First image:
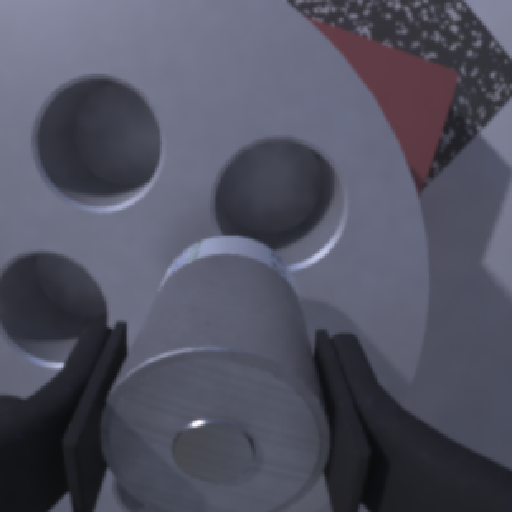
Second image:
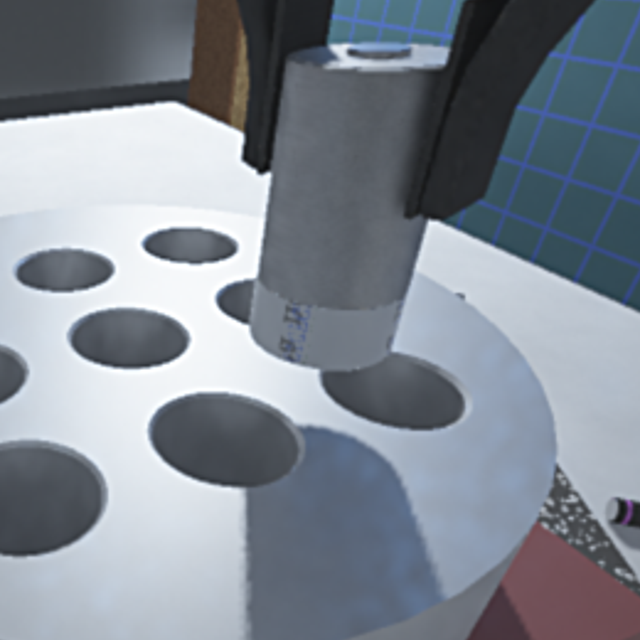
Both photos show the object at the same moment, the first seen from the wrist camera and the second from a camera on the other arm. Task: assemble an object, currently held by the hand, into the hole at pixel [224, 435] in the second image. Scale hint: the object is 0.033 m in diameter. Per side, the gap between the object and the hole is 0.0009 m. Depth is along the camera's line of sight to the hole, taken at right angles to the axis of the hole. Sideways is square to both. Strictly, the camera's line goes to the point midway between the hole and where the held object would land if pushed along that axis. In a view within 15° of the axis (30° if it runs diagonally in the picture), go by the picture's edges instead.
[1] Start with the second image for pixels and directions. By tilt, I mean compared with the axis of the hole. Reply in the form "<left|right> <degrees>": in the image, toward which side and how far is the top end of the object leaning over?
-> left 2
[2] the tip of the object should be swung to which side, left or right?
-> left
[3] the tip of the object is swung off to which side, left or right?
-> right
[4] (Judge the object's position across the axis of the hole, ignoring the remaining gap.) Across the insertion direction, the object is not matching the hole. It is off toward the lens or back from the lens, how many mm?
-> Back from the lens, 23.6 mm.
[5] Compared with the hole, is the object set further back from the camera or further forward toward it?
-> Further back
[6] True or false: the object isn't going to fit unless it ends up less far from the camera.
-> True
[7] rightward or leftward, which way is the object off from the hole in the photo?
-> rightward
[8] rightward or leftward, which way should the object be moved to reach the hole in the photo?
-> leftward
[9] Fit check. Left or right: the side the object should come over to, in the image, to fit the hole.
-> Left
